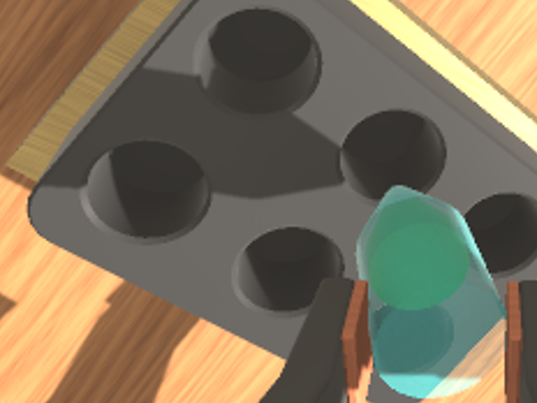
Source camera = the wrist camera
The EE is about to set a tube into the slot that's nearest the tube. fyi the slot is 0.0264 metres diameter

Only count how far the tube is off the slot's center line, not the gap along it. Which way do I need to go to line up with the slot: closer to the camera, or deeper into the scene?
Closer to the camera.
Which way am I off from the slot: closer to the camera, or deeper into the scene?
Deeper into the scene.
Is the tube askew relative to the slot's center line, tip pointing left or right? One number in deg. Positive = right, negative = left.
0
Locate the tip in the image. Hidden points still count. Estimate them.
(398, 196)
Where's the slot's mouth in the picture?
(392, 158)
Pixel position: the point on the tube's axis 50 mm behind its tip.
(439, 329)
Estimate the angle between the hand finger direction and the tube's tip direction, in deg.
15°
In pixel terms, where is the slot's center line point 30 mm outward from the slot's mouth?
(411, 219)
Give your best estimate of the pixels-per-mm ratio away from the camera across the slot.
3.4
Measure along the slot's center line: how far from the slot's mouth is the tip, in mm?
10 mm
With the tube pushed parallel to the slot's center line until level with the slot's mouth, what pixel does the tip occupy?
(392, 178)
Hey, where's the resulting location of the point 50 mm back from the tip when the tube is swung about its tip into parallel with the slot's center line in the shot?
(439, 329)
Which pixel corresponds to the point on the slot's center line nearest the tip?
(397, 176)
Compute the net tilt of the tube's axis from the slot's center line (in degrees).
0°
